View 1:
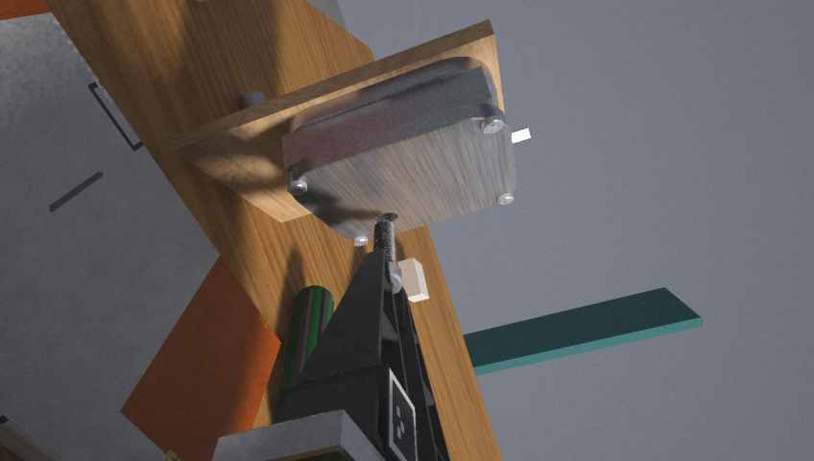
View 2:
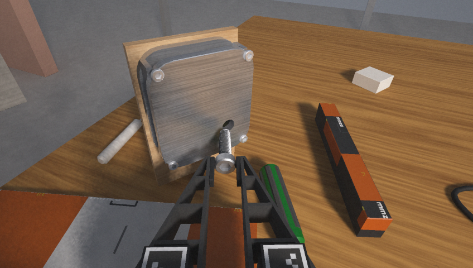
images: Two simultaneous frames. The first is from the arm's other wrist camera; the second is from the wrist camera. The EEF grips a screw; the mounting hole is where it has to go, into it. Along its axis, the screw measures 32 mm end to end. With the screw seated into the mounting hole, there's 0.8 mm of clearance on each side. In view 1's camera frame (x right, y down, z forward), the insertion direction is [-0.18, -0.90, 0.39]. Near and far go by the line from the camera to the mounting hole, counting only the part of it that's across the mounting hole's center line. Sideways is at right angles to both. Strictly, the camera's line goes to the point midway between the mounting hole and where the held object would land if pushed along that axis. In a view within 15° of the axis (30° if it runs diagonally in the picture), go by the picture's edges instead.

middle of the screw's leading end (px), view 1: (384, 227)
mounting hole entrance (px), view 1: (386, 218)
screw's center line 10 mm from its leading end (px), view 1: (384, 244)
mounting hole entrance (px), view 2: (228, 125)
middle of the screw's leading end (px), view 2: (225, 133)
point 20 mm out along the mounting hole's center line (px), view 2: (244, 141)
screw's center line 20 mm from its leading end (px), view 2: (225, 153)
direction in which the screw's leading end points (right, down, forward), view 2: [-0.04, -0.61, 0.79]
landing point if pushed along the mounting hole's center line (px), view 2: (220, 128)
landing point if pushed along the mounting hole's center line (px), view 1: (381, 212)
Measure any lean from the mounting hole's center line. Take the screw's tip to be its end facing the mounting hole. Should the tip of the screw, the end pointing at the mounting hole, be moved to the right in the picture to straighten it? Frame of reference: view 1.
No
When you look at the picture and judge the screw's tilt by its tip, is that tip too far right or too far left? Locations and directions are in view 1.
The tip is too far right.
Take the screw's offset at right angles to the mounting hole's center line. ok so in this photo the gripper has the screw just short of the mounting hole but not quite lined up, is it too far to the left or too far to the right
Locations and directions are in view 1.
too far to the left
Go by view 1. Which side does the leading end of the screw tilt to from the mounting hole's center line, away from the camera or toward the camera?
away
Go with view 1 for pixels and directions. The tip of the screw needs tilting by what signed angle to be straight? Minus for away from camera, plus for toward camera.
+29°
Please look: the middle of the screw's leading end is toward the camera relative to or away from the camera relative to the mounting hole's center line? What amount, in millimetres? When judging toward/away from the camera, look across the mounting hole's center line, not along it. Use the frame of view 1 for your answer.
toward, 6.2 mm
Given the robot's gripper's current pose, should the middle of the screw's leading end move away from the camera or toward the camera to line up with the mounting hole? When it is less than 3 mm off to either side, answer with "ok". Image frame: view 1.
away
